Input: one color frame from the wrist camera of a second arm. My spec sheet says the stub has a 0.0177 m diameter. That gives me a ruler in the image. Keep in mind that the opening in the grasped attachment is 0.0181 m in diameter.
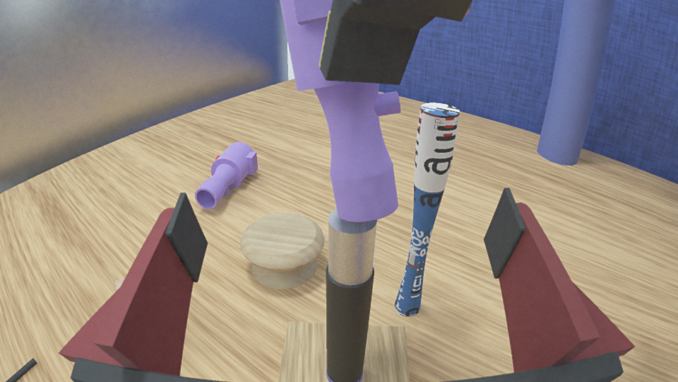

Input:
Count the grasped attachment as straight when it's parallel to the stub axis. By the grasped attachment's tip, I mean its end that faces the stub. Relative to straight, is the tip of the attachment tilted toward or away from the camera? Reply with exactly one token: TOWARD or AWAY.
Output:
TOWARD

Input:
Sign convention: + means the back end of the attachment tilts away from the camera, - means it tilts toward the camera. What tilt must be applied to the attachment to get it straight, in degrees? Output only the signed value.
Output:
-12

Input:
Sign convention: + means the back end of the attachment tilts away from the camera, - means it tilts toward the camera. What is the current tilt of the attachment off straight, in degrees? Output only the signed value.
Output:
+12

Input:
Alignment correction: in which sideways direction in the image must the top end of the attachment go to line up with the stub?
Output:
Right

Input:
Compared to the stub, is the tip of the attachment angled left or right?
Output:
Right.

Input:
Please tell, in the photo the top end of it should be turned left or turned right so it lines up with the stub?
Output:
right

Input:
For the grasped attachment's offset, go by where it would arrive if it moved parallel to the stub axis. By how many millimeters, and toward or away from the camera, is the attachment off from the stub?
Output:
1.7 mm away from the camera.

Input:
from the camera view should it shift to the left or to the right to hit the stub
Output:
to the left

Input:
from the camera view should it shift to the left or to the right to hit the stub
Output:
to the left

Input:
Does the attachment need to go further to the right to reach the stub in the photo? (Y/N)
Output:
N
